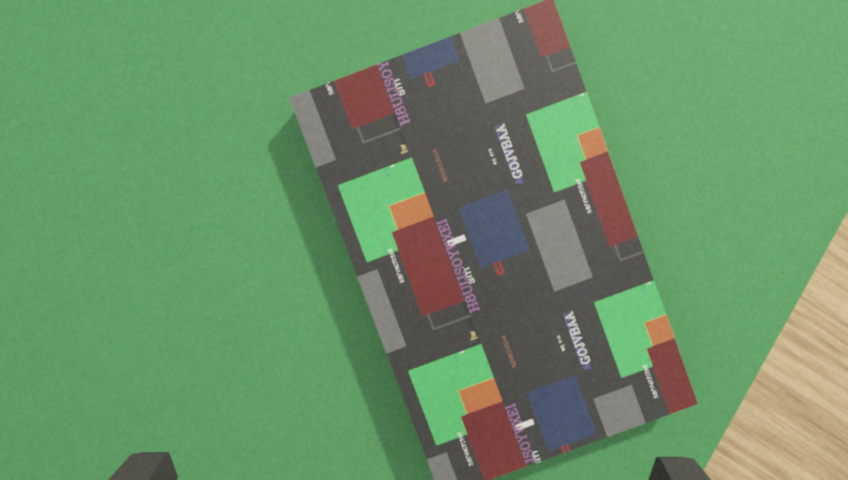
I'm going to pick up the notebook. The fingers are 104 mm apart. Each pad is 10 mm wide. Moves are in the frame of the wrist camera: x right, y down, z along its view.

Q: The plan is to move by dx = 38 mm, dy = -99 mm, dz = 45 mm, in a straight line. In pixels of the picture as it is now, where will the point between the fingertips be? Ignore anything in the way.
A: (535, 83)

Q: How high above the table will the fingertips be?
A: 7 mm

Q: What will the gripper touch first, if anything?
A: The notebook

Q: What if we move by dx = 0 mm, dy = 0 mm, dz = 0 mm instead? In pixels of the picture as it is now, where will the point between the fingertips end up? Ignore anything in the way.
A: (410, 466)

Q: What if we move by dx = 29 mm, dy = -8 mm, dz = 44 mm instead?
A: (510, 370)
